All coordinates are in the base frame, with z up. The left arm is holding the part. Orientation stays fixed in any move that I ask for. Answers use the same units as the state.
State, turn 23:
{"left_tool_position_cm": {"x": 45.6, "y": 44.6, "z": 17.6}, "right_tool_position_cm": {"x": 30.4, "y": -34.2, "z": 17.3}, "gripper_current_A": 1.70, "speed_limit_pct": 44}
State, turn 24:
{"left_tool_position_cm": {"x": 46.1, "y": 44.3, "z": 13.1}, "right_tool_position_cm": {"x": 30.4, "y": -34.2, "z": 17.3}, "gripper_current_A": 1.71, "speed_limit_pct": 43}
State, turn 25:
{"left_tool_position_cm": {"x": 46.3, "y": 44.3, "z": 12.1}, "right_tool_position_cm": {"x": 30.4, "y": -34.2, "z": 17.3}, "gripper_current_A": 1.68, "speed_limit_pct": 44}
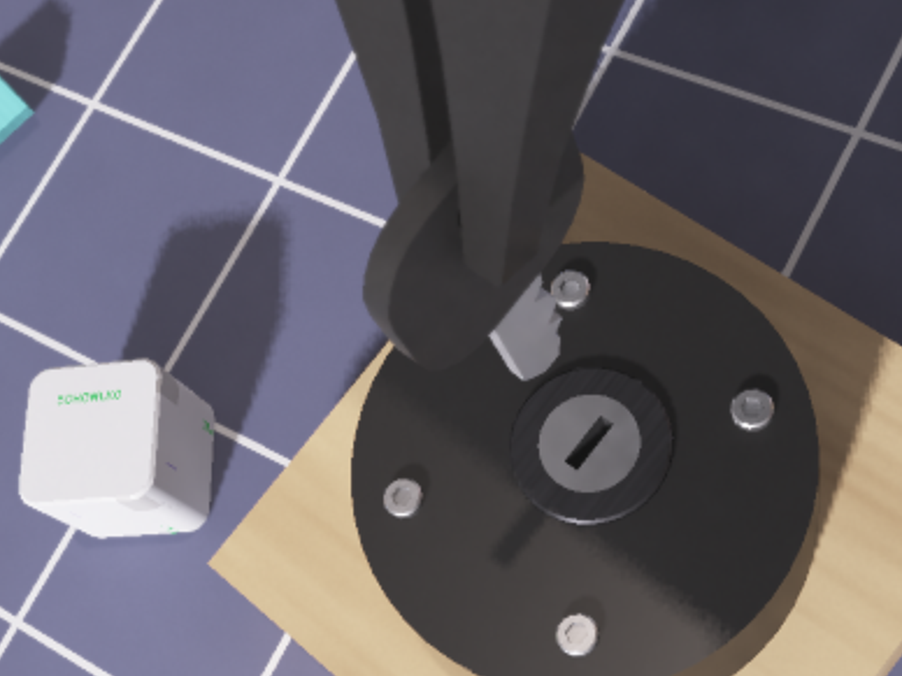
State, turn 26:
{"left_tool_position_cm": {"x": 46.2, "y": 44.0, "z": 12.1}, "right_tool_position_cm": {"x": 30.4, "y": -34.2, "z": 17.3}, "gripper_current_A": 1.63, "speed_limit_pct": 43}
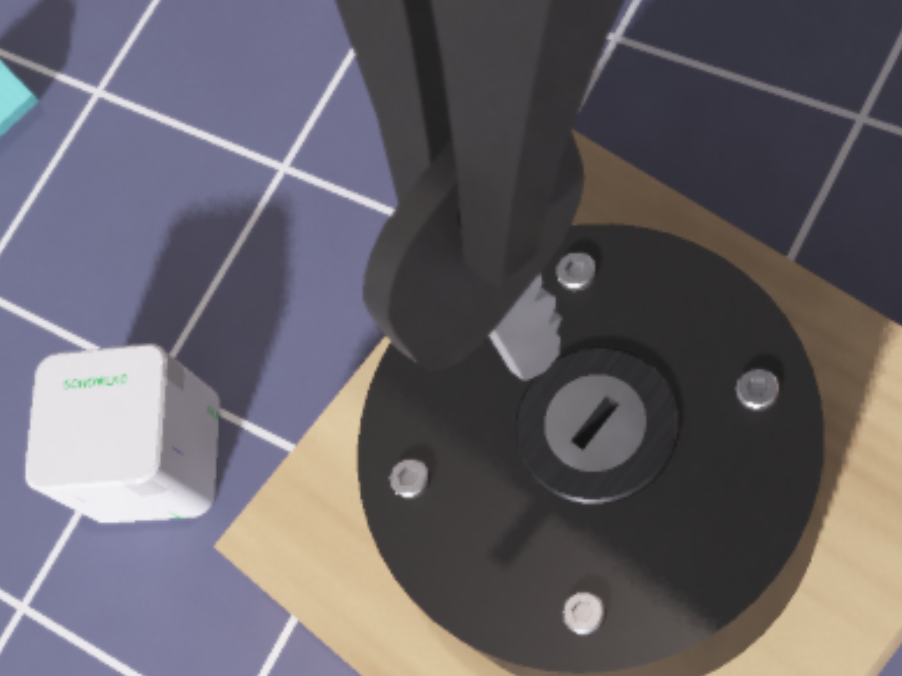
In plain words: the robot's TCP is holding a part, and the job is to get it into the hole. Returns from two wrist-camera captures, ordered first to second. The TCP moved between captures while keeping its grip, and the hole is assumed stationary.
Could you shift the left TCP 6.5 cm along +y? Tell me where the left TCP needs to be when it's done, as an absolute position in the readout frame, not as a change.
{"x": 46.2, "y": 50.5, "z": 12.1}
